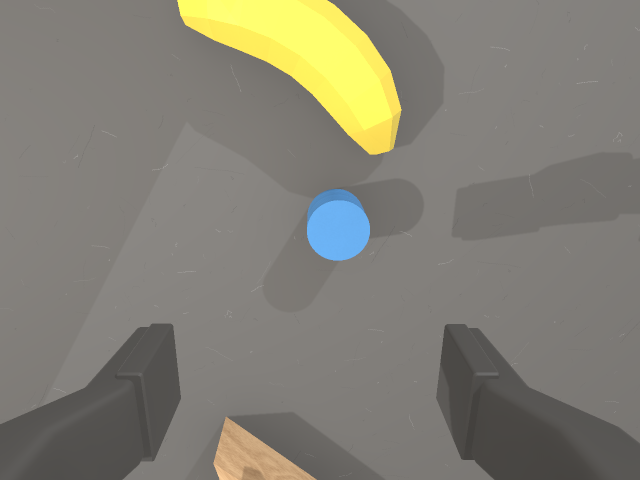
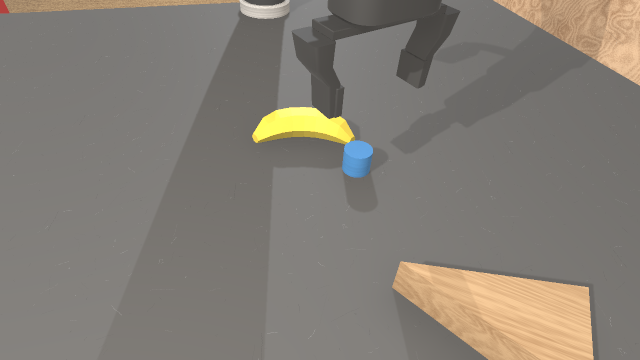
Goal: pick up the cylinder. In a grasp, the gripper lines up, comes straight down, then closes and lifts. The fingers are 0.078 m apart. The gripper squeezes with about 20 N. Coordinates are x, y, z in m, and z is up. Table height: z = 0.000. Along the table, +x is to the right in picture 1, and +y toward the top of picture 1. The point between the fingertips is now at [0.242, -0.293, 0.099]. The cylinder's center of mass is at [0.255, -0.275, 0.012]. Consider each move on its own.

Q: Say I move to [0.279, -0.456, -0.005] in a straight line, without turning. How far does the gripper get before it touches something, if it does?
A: About 0.145 m

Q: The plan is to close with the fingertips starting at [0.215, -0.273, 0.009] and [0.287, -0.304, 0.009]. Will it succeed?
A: Yes.

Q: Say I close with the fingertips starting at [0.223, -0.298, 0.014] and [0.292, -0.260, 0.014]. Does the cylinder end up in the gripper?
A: Yes

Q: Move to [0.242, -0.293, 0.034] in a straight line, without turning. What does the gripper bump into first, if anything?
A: Nothing

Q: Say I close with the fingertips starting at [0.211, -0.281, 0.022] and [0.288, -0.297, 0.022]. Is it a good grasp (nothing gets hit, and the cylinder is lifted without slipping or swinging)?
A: Yes.

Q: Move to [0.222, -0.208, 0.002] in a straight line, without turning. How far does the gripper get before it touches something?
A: About 0.099 m

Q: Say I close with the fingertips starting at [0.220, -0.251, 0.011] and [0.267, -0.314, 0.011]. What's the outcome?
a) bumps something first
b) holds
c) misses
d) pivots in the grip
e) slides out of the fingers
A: b

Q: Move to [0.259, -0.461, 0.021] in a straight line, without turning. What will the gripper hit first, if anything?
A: The triangular wooden block

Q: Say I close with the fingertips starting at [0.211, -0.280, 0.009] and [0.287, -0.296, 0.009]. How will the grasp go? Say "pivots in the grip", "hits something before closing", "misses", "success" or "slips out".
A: success

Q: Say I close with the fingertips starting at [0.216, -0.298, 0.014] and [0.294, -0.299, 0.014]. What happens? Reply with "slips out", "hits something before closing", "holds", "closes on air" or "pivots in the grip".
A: slips out
